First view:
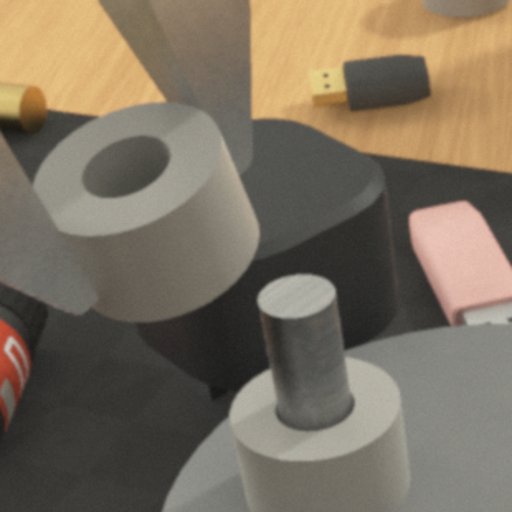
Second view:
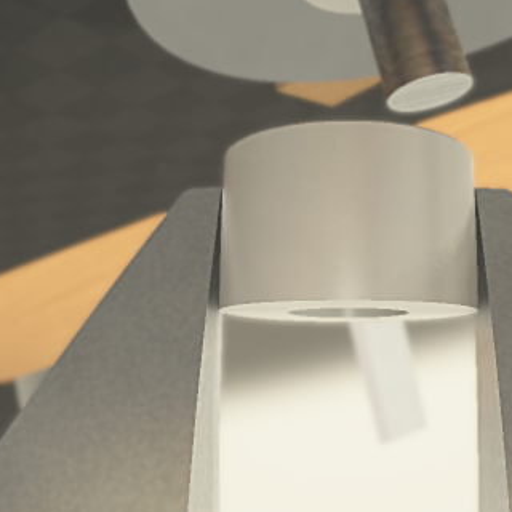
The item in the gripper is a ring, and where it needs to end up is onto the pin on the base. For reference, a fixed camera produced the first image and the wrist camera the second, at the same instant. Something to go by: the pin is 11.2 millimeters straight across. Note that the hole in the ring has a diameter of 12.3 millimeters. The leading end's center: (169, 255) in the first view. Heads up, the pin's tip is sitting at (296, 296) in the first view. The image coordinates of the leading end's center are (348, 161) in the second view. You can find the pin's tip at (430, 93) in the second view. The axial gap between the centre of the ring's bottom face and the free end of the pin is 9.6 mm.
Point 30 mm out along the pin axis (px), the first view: (264, 103)
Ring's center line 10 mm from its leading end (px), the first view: (143, 201)
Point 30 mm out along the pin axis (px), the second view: (495, 327)
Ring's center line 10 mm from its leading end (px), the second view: (348, 254)
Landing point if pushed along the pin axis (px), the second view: (328, 80)
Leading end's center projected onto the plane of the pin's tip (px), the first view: (183, 313)
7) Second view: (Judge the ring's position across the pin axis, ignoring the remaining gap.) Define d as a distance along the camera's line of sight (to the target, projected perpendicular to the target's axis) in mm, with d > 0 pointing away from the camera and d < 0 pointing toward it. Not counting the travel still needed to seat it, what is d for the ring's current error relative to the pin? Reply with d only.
-12.0
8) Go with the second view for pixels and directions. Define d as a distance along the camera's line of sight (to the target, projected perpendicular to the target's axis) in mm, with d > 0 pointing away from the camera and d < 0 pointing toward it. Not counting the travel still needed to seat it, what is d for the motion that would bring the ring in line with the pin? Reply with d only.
12.0
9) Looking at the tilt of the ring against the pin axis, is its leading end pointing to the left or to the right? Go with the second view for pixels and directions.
Right
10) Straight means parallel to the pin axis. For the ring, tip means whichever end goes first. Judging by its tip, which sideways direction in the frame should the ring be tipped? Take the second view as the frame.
Left
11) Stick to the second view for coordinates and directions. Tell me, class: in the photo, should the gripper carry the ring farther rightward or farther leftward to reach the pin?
It should carry it farther rightward.
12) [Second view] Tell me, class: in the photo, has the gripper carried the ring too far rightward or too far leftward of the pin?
It has carried it too far leftward.
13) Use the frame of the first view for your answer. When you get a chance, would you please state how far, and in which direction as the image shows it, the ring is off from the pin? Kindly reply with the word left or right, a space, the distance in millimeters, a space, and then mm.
left 16.4 mm
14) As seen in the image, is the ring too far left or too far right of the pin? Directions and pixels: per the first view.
Too far left
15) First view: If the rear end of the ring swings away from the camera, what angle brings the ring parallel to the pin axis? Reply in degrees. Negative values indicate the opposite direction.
9
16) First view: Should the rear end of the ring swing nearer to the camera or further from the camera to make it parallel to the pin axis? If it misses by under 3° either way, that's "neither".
Further
